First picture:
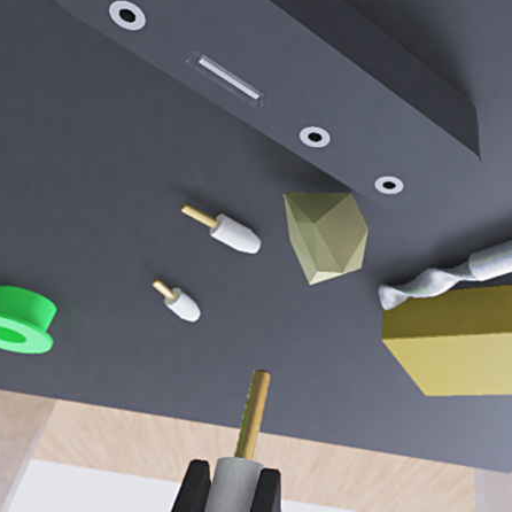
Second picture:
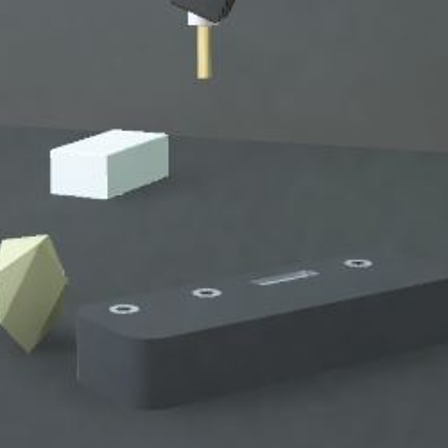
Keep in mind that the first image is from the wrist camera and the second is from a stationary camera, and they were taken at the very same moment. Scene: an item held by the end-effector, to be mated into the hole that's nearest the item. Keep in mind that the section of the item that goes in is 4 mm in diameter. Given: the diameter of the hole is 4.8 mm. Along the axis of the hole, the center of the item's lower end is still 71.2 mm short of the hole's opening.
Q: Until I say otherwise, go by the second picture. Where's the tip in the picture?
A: [204, 79]
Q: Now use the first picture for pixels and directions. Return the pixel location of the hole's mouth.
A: [314, 137]
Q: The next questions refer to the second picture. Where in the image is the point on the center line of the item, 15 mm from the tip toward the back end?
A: [204, 33]
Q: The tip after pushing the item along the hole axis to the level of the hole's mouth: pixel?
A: [206, 292]
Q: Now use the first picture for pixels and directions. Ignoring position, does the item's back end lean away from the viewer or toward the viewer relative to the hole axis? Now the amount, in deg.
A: 0°
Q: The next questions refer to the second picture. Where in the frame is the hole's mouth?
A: [206, 292]
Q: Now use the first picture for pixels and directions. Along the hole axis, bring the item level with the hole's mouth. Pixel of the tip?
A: [312, 137]
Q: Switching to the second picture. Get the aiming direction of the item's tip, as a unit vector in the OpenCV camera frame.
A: [0.02, 0.99, 0.16]
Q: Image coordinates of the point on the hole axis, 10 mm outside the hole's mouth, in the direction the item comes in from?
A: [206, 263]
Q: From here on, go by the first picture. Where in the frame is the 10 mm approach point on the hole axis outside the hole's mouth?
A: [309, 161]
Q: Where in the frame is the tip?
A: [262, 372]
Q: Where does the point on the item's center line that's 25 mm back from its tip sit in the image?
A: [232, 506]
